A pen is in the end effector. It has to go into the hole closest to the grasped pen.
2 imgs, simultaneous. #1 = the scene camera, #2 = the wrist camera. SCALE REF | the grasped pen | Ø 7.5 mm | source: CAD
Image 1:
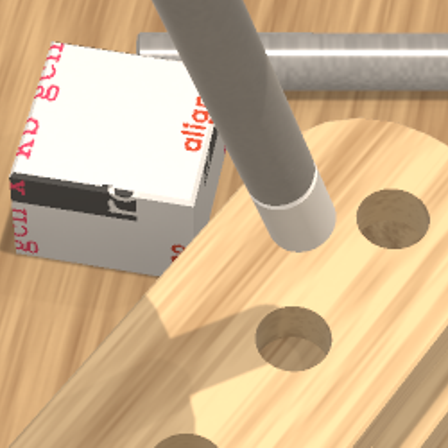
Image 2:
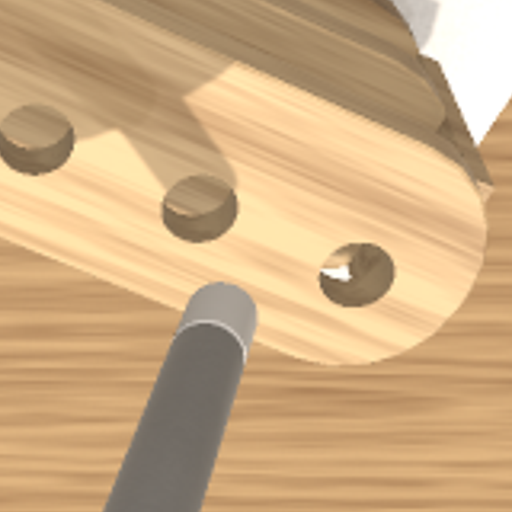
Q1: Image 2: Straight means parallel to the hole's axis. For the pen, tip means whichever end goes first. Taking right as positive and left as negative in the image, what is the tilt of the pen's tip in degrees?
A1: 11°

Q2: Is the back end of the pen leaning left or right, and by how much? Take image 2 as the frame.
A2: Left, 11°

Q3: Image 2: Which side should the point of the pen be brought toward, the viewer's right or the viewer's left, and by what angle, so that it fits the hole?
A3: The viewer's left, 11°

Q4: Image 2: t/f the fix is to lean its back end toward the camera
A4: false
